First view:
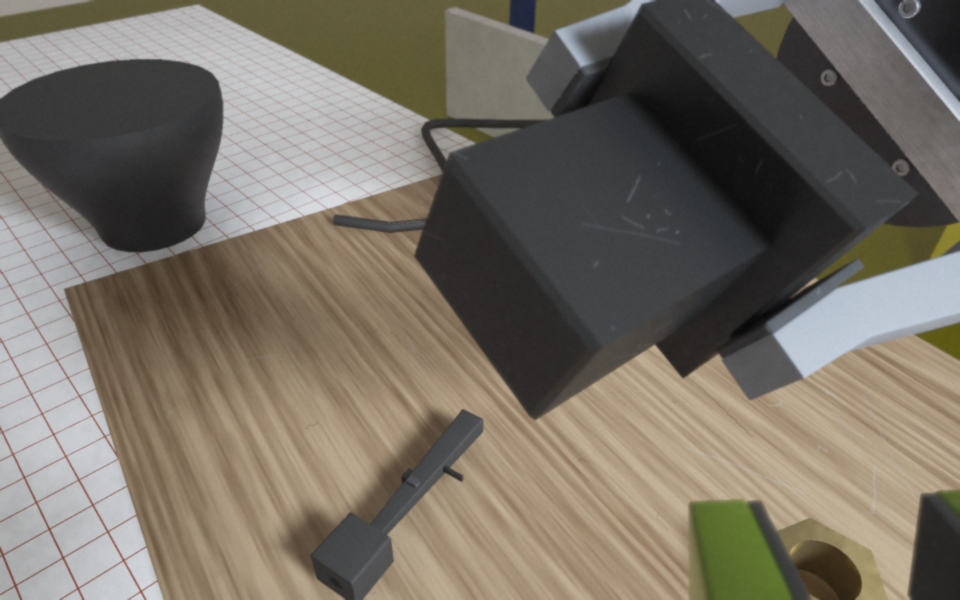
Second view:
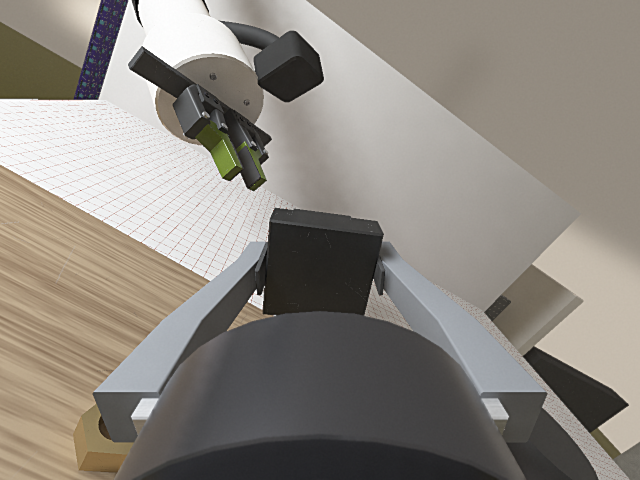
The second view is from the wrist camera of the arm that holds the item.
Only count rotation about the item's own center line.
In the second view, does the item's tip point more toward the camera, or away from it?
away
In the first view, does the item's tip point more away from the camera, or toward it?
toward
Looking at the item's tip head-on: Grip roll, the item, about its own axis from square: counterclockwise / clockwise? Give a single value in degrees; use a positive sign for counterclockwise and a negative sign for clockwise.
8
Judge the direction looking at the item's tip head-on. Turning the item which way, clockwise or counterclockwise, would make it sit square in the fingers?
clockwise
